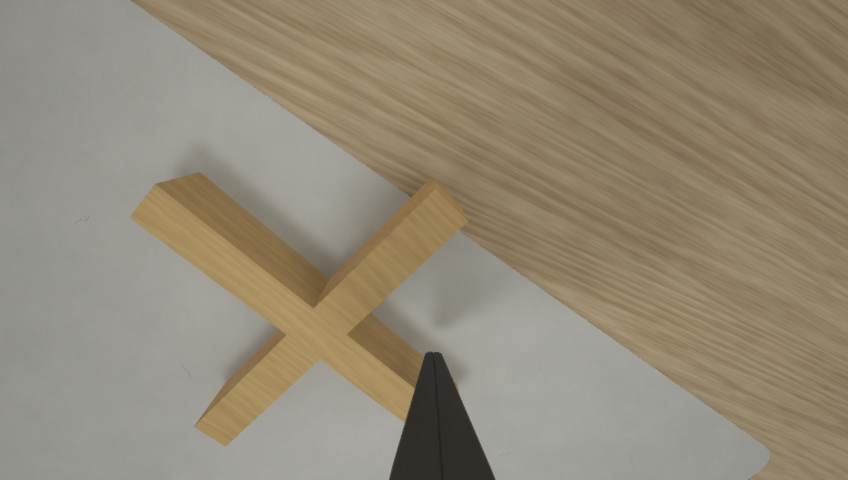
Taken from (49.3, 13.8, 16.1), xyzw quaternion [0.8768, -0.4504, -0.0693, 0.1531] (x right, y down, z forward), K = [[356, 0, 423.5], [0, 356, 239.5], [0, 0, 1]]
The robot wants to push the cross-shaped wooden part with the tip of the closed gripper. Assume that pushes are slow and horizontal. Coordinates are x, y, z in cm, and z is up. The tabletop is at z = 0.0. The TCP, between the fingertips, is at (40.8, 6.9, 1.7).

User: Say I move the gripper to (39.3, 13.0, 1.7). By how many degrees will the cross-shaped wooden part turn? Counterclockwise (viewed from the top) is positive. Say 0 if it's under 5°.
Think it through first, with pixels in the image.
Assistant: The push goes from (433, 355) to (306, 312).
In the image, it goes mostly left.
The center of mass is at (324, 317).
The push's line passes through the center of mass.
Pushing left, through the center of mass, slides it with almost no turn.
Answer: 0

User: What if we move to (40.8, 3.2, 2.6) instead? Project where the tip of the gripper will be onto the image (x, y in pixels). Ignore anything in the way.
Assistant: (496, 404)

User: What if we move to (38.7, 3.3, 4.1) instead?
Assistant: (472, 457)

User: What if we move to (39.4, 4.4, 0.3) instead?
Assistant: (454, 377)

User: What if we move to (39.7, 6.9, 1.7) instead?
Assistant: (420, 369)
